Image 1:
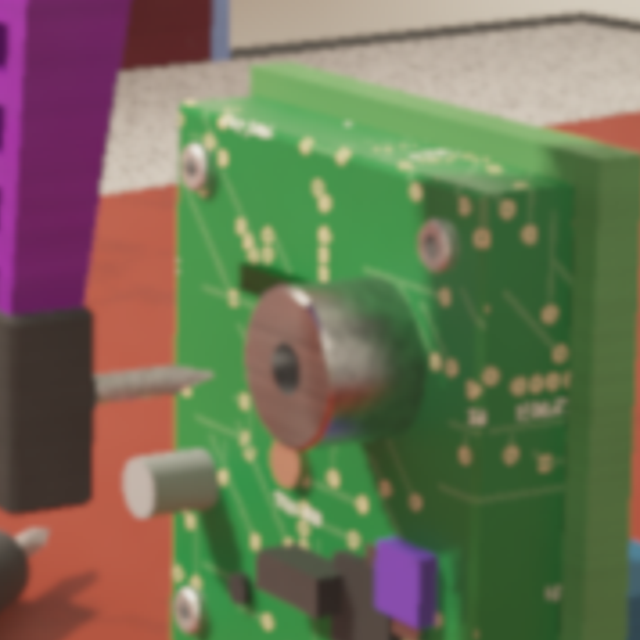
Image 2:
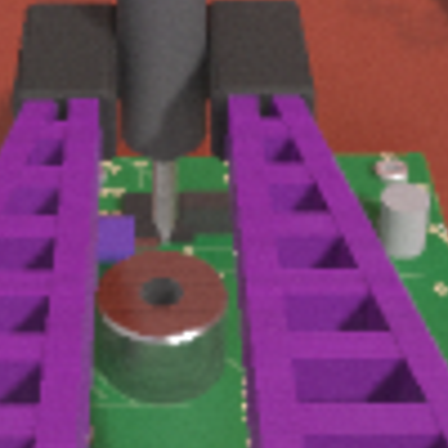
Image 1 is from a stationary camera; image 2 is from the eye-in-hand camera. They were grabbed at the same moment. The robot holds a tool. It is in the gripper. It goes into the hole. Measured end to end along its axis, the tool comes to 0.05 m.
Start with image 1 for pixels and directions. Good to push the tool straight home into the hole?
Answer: Yes. It's lined up and straight, so push it straight in.
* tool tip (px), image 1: [211, 374]
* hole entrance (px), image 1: [285, 369]
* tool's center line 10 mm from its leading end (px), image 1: [111, 387]
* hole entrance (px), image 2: [161, 292]
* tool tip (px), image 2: [165, 242]
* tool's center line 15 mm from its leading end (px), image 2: [163, 129]
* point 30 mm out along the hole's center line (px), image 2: [157, 63]
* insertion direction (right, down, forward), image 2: [0.03, 0.85, 0.53]
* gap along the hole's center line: 7.2 mm
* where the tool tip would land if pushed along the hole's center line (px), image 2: [166, 293]
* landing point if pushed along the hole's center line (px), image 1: [282, 365]
